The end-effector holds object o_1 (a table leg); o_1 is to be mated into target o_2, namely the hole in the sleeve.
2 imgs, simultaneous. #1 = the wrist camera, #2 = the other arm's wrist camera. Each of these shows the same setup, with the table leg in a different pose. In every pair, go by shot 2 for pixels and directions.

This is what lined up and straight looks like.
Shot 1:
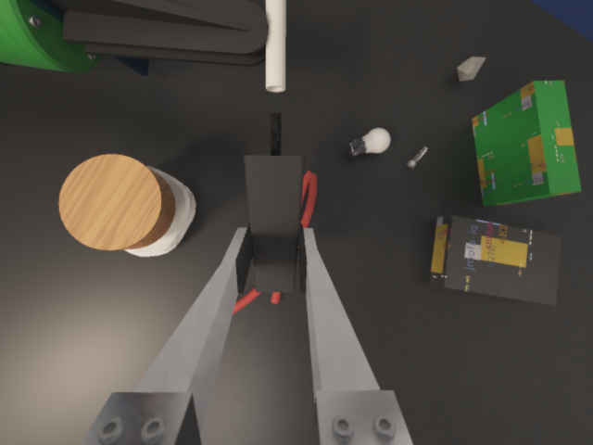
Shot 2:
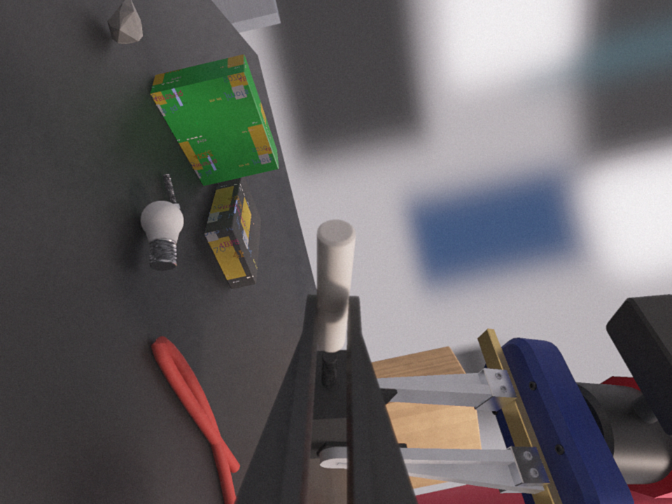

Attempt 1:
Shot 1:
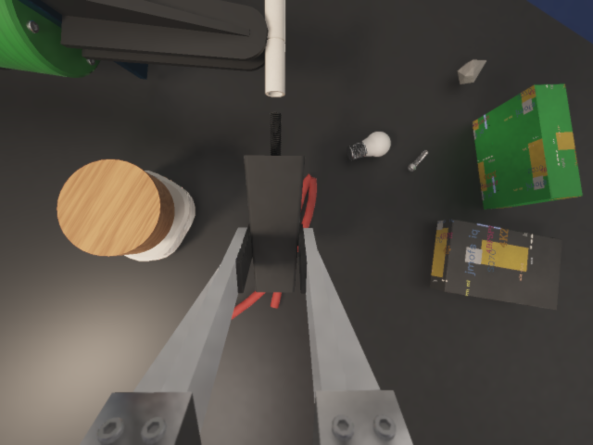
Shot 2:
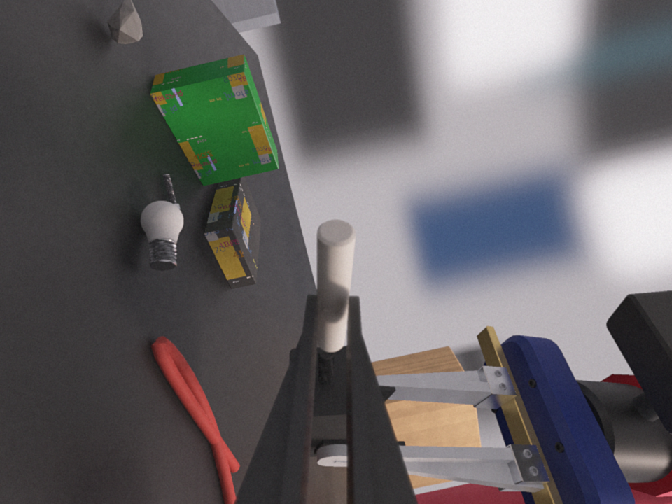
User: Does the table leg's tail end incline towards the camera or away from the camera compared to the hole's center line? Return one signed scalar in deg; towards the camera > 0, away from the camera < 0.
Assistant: 0.0

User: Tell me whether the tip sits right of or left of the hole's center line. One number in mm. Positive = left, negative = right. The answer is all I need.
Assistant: +1.3
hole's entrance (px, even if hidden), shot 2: (330, 339)

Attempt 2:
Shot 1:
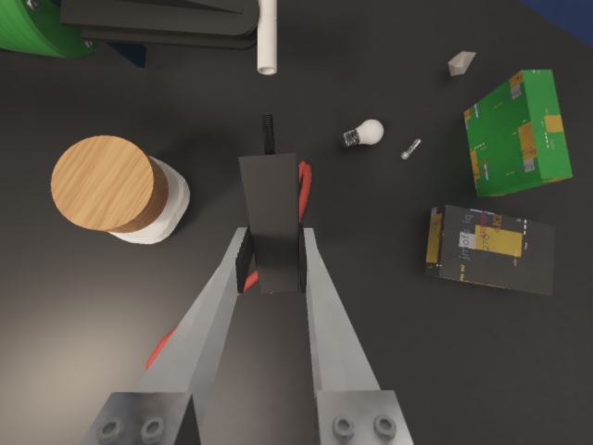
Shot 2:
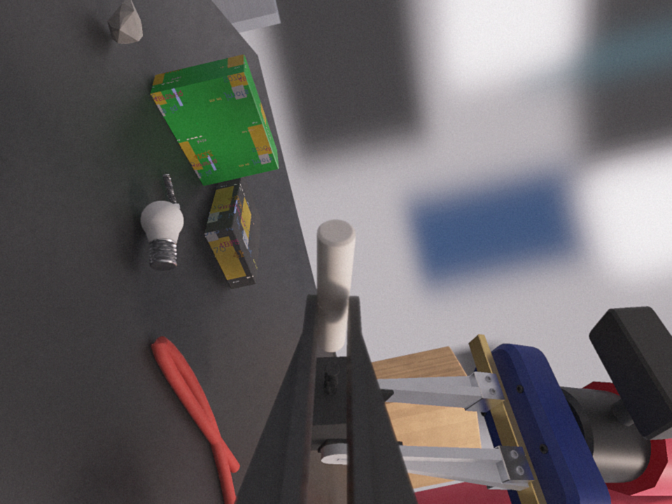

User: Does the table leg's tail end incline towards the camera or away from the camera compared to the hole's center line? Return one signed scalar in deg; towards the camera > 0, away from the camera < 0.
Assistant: -4.4

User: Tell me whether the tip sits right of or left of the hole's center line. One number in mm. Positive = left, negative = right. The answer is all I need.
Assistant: -1.2
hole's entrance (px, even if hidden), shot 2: (330, 339)

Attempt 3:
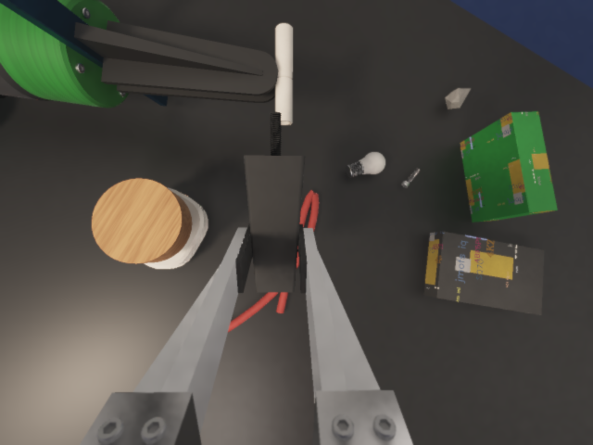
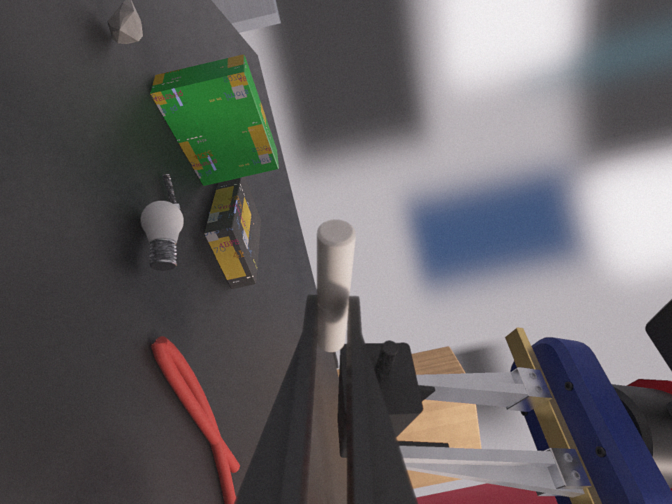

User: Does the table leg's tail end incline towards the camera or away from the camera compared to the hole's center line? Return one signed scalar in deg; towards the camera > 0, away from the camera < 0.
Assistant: +0.6

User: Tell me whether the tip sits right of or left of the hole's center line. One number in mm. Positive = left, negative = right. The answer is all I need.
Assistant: -21.0
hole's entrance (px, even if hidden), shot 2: (330, 339)
